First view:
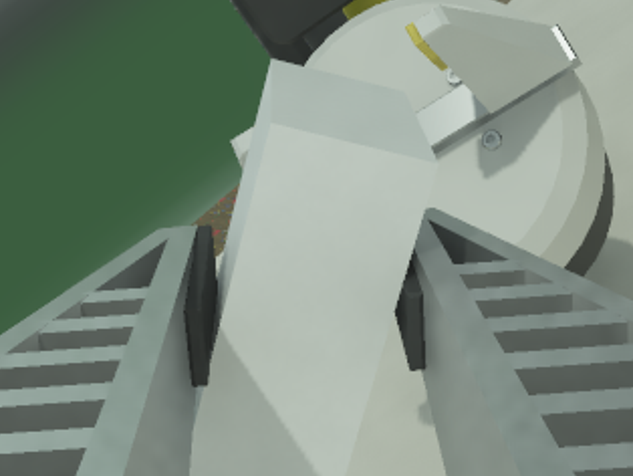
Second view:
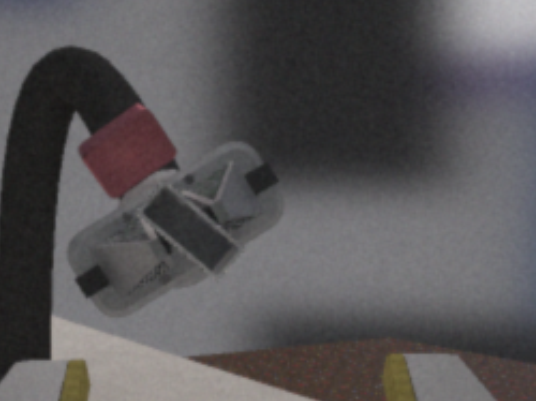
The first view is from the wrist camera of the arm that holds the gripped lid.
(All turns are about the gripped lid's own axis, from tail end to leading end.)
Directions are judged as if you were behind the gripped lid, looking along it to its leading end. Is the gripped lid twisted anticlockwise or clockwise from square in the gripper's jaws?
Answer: clockwise

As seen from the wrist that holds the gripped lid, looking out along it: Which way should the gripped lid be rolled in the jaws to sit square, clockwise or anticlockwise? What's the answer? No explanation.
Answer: anticlockwise

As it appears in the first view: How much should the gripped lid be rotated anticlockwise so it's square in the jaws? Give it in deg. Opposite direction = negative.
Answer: 18
